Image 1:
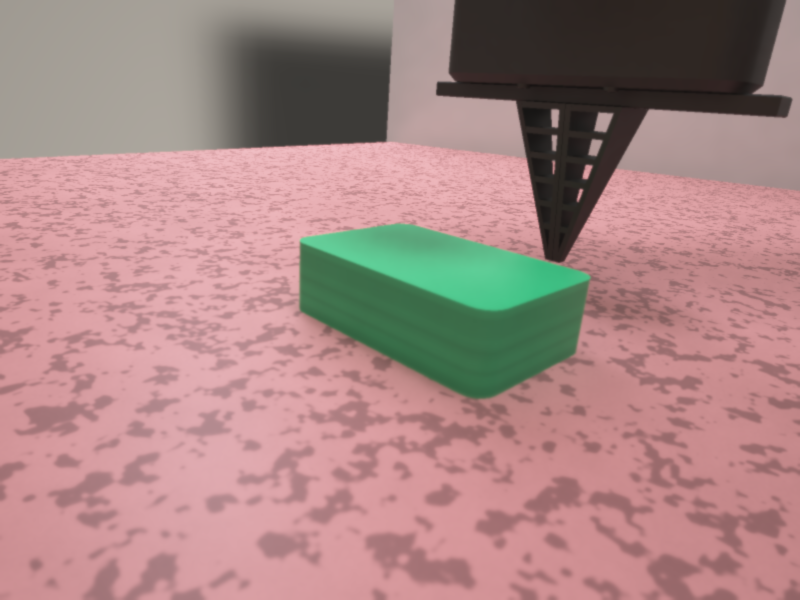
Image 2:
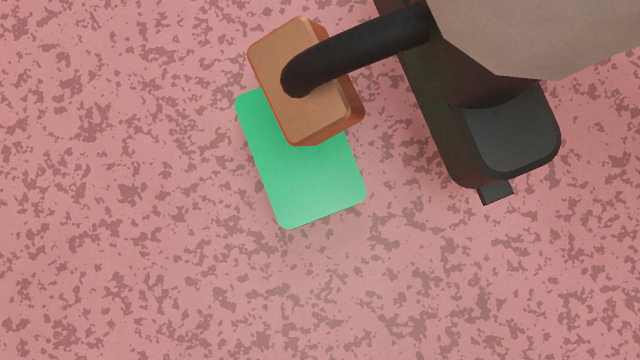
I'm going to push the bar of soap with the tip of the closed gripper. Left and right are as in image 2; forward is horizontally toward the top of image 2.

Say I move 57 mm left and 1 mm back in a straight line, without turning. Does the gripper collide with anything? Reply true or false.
true
